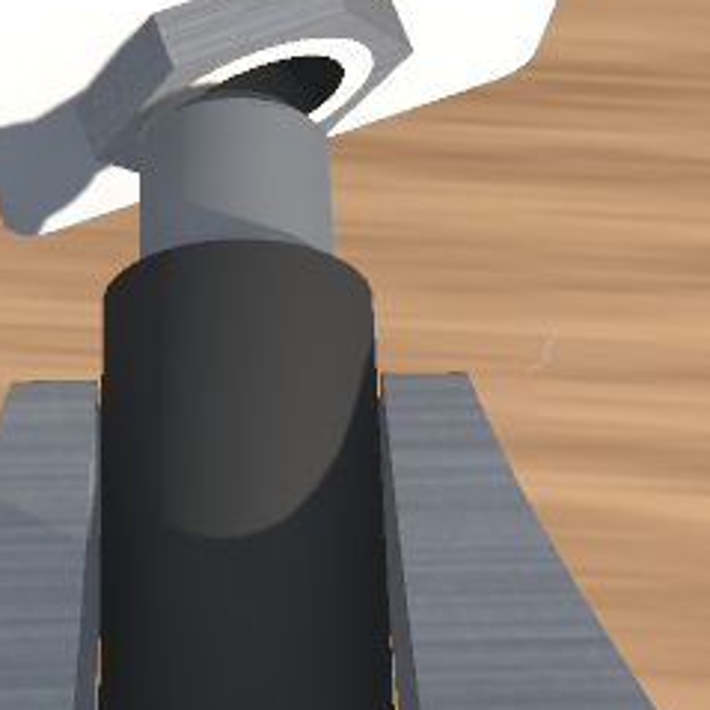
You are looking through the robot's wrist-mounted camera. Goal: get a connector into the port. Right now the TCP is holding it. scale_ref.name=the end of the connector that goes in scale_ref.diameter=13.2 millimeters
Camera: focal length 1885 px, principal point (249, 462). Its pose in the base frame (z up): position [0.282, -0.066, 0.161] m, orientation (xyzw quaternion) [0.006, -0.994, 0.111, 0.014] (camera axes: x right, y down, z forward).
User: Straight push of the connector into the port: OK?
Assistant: No. Tilt the connector's rear end 17° right and 14° away from the camera, pivoting on its tip. Move the connector 2.0 mm right and 2.5 mm away from the camera. Then push it straight in.
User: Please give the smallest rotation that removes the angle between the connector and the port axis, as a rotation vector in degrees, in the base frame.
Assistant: [-10, -4, 19]
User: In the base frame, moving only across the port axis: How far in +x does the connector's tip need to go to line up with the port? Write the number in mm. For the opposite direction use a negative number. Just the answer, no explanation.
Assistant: -2.3
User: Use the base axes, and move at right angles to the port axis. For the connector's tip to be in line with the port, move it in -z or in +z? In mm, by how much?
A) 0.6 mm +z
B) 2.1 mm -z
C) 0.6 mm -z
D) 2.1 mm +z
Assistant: B
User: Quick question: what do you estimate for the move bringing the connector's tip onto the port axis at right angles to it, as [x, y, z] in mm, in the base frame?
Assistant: [-2.3, -0.9, -2.1]
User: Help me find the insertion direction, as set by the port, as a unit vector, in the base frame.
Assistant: [0.36, -0.93, 0.00]
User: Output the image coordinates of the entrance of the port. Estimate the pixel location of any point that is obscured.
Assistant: (255, 105)
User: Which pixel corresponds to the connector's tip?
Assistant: (233, 127)
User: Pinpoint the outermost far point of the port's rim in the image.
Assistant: (267, 136)
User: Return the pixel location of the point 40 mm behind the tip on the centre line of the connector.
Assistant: (245, 680)
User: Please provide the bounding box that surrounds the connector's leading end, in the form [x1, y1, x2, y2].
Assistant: [168, 90, 299, 162]
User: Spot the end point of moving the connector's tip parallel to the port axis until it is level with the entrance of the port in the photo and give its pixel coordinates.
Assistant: (224, 104)
